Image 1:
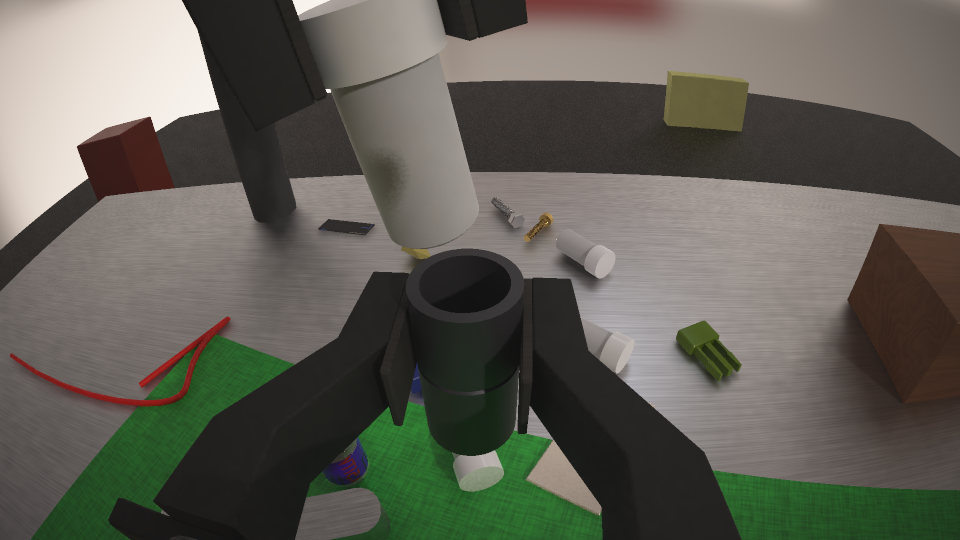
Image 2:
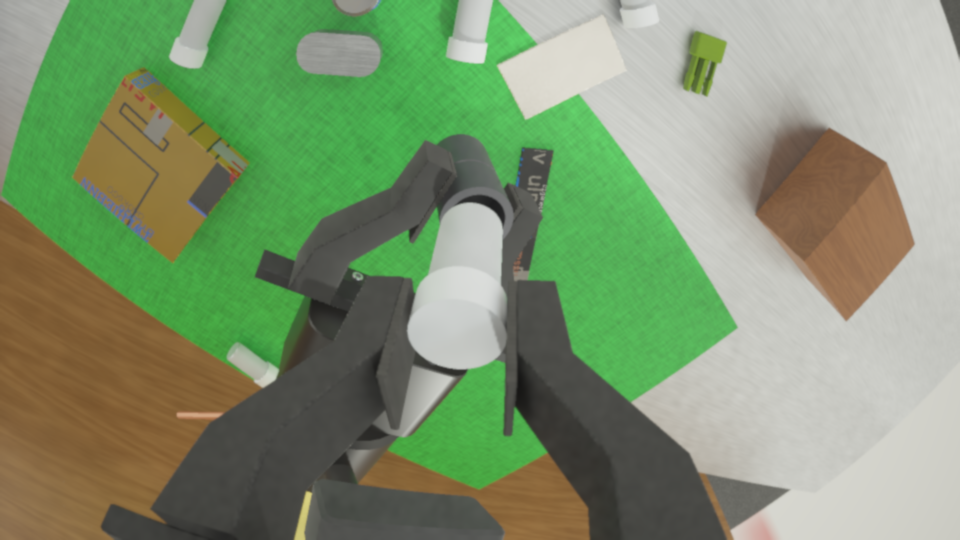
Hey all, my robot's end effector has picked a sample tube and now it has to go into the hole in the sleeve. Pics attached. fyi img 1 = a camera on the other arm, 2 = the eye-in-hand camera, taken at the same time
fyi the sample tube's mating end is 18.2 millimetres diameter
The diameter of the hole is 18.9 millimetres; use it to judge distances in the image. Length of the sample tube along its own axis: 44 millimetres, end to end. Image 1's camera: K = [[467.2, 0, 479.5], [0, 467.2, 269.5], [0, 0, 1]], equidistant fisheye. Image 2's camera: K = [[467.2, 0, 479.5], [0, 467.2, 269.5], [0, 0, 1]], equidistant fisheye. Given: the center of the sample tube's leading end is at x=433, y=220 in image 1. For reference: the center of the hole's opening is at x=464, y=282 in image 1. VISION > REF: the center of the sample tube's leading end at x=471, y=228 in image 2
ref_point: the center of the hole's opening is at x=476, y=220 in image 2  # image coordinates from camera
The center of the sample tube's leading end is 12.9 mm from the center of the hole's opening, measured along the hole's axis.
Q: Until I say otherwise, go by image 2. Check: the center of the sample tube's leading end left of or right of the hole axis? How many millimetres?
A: Left, 2.3 mm

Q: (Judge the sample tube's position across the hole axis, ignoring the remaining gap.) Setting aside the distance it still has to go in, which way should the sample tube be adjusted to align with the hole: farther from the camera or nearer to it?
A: Farther
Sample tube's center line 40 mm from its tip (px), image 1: x=368, y=20
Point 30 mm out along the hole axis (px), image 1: x=458, y=142
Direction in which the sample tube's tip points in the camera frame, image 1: [0.21, 0.72, 0.67]
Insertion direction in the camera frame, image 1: [0.02, 0.80, 0.60]
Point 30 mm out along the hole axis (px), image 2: x=493, y=276
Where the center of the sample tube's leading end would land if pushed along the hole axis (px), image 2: x=465, y=207
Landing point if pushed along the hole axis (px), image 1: x=438, y=273

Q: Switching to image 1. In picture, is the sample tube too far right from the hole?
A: No

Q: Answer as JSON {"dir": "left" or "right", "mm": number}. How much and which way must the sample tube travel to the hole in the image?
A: {"dir": "right", "mm": 5.3}

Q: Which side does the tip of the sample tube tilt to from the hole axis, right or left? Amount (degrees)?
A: Right, 11 degrees

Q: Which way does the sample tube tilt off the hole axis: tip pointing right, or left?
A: Right
